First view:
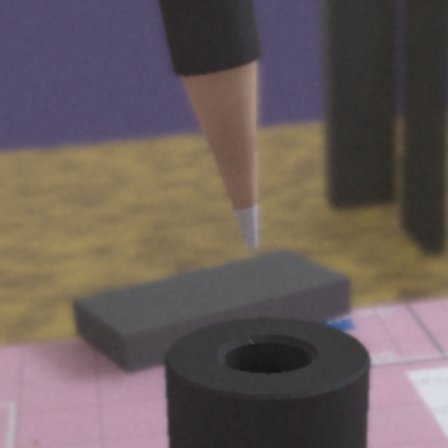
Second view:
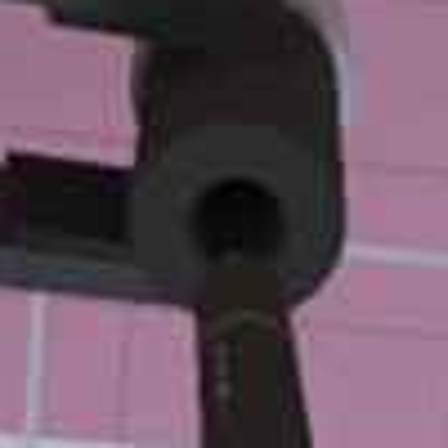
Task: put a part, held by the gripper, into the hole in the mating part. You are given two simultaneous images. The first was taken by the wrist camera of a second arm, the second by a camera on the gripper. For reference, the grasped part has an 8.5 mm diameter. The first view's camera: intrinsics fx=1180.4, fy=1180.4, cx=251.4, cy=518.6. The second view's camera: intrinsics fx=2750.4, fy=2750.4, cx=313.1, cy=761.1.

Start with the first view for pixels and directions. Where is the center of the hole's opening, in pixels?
(267, 353)
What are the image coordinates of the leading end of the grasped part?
(253, 248)
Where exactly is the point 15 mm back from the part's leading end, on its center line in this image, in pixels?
(224, 96)
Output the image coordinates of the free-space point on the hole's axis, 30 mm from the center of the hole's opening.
(266, 53)
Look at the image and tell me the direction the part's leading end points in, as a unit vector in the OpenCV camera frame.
[0.18, 0.85, 0.50]
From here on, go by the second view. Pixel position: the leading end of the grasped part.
(234, 256)
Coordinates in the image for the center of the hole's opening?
(237, 224)
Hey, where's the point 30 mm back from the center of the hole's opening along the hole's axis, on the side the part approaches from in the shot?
(233, 353)
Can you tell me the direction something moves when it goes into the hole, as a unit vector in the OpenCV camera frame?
[-0.01, -0.55, 0.83]
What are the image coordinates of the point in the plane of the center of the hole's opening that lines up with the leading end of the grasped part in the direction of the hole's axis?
(236, 210)
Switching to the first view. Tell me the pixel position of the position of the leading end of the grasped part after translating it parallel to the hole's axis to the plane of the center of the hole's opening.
(254, 354)
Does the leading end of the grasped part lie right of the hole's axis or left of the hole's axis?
Left
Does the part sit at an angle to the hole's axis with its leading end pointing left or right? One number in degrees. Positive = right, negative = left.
10
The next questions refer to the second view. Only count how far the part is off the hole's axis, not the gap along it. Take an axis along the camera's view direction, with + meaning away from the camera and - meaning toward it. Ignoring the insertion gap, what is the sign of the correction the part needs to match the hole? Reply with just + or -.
+
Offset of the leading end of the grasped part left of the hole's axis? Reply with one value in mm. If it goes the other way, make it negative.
0.2
